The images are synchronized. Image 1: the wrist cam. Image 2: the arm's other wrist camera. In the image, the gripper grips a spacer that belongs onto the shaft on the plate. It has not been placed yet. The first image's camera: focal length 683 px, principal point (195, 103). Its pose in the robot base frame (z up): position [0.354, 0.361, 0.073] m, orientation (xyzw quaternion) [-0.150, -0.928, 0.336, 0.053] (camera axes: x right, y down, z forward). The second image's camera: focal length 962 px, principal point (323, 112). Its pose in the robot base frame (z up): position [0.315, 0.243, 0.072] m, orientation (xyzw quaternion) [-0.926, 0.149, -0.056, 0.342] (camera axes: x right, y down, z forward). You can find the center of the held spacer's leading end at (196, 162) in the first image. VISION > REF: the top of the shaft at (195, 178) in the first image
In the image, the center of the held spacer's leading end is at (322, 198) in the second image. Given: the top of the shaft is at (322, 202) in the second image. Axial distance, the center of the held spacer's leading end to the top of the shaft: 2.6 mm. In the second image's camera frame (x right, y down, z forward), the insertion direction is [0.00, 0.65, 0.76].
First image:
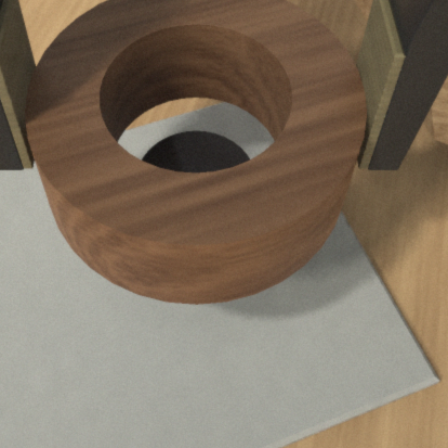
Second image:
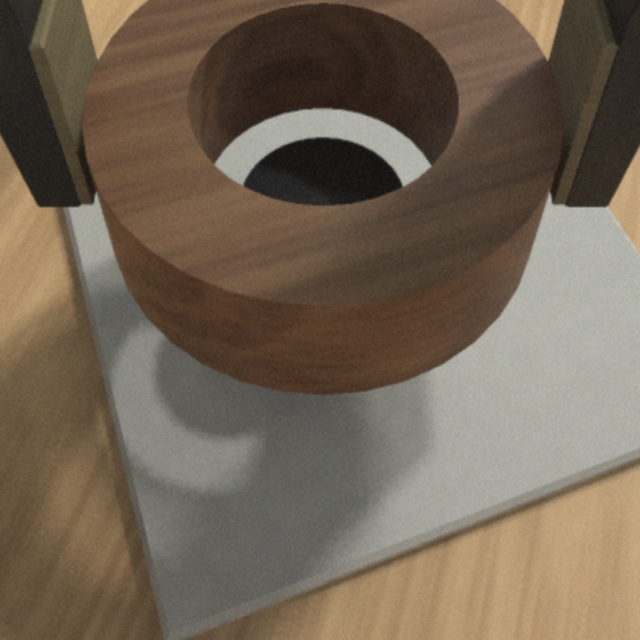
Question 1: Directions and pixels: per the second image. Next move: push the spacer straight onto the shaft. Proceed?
Yes. It's lined up and straight, so slide it straight on.
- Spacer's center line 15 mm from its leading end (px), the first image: (195, 102)
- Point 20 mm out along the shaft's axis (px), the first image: (195, 97)
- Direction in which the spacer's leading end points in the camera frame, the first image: [0.01, 0.63, 0.77]
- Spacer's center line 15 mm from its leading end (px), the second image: (323, 110)
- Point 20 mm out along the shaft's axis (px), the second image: (323, 85)
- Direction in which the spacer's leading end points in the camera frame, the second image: [-0.01, 0.66, 0.75]
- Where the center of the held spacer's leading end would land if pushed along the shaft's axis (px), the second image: (322, 211)
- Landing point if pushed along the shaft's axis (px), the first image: (196, 172)
